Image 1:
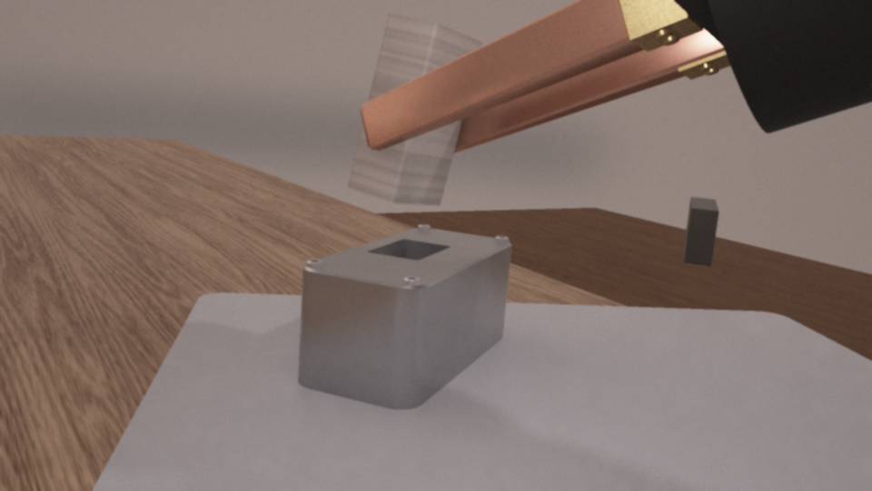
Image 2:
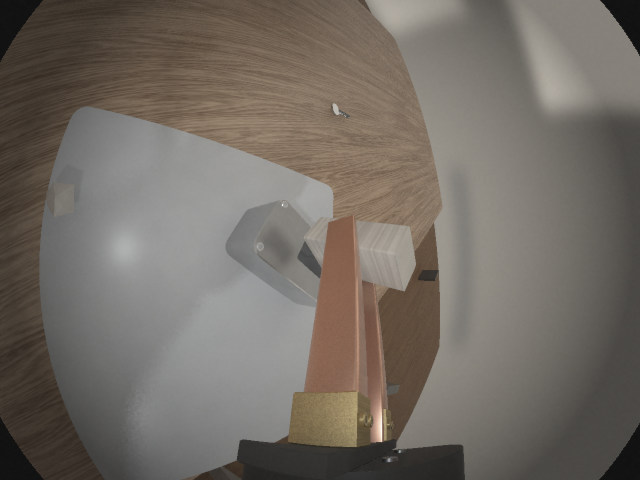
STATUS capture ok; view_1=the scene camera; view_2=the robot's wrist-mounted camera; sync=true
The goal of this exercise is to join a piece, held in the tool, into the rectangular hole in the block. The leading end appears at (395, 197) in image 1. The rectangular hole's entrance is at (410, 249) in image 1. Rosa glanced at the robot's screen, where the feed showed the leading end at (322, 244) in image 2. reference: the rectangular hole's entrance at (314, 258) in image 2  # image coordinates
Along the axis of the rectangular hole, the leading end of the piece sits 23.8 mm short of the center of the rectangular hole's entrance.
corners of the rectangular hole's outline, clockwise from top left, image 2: (307, 234), (329, 257), (320, 279), (296, 258)
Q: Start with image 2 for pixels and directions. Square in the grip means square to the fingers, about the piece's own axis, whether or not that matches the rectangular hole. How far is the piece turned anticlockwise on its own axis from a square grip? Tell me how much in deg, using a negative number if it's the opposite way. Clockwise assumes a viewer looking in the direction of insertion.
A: 0
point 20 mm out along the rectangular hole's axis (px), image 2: (333, 258)
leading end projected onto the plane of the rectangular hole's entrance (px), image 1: (391, 258)
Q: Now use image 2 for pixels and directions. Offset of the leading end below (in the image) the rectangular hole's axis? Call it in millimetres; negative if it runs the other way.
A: -10.7
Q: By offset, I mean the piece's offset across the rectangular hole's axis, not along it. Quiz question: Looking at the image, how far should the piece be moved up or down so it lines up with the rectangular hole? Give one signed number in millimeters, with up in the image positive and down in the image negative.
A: -10.7 mm
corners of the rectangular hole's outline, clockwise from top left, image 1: (365, 251), (403, 238), (452, 246), (418, 260)
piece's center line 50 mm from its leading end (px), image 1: (427, 65)
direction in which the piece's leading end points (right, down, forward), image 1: [-0.25, 0.95, 0.17]
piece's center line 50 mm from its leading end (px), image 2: (385, 256)
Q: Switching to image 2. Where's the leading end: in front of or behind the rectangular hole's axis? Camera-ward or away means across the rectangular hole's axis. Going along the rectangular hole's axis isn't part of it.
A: in front
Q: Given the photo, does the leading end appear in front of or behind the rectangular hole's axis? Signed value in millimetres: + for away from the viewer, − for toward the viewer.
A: -18.4
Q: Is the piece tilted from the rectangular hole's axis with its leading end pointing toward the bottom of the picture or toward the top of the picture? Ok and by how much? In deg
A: up, 10°
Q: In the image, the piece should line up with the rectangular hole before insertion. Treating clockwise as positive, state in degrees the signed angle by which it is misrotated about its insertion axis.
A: +10°
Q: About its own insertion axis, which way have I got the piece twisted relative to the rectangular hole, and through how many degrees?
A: Clockwise, through 10 degrees.
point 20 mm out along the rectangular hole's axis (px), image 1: (413, 200)
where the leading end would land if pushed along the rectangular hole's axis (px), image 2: (298, 245)
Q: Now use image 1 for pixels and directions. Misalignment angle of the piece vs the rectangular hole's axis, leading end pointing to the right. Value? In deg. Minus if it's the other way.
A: -10
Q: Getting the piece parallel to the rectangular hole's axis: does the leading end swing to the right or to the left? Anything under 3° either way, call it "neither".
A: right
